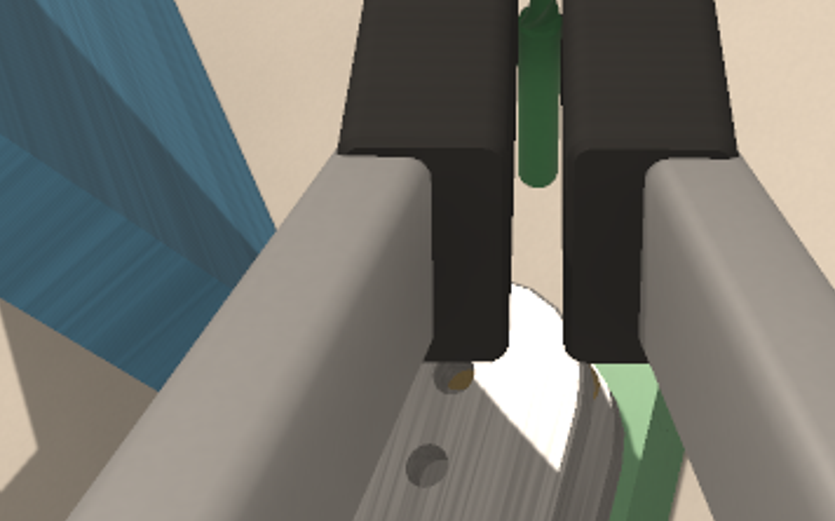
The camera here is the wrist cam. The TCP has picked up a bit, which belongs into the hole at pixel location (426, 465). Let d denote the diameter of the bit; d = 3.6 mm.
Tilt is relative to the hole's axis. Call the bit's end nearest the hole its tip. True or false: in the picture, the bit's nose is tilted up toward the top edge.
False
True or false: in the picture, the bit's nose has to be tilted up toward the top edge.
True
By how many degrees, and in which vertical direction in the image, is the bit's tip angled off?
3.4° down
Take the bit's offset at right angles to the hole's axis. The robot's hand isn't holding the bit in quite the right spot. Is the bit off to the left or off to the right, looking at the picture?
It's off to the right.
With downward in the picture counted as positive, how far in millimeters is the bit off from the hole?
-18.1 mm
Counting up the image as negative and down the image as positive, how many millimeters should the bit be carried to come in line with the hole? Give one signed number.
+18.1 mm
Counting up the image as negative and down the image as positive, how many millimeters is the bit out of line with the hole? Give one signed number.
-18.1 mm
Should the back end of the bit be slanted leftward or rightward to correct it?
It should be slanted leftward.
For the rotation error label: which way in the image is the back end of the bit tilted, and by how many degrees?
Right, 14.9°
